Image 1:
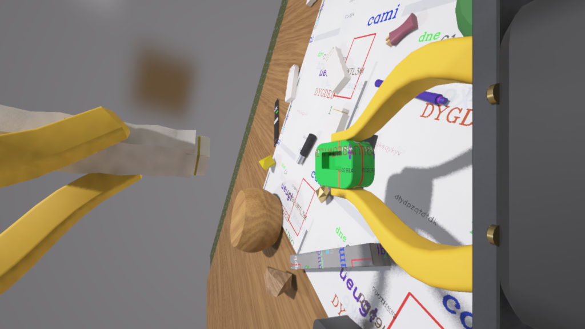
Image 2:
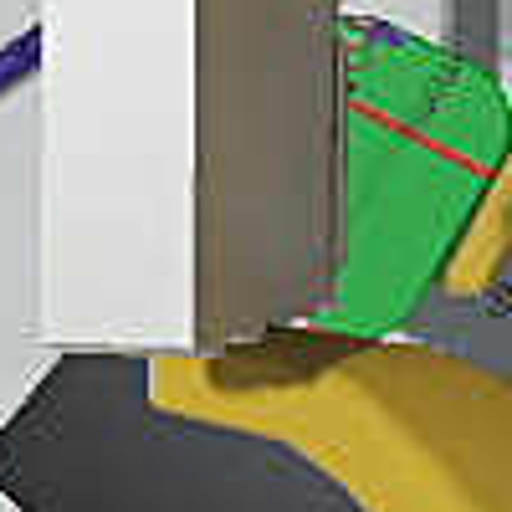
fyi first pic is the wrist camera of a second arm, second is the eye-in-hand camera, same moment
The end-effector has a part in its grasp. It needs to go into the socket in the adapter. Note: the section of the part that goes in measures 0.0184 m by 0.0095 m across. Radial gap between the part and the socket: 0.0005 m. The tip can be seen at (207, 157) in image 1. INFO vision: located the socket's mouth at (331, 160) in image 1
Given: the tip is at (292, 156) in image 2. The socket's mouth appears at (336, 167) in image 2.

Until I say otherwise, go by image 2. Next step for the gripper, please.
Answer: Swing the part's back end 4 degrees to the right, pivoting on its tip. Twist it 28 degrees clockwise, as seen from its back end. Shift the part 1.8 mm toward the bottom of the picture. Then guide it straight in.
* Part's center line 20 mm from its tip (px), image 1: (154, 153)
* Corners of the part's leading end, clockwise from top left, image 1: (210, 137), (209, 156), (204, 175), (205, 158)
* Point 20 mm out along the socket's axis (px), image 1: (301, 160)
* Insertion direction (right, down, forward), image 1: [0.89, 0.00, 0.45]
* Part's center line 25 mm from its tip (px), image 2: (242, 147)
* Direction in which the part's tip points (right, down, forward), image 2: [0.35, 0.01, 0.94]
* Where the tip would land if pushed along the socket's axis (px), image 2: (338, 152)
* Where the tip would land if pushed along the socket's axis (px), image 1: (332, 159)
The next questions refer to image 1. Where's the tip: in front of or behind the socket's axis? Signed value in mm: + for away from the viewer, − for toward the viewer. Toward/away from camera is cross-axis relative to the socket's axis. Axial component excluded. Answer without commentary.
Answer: -1.6
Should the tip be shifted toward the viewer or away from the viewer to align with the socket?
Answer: Away
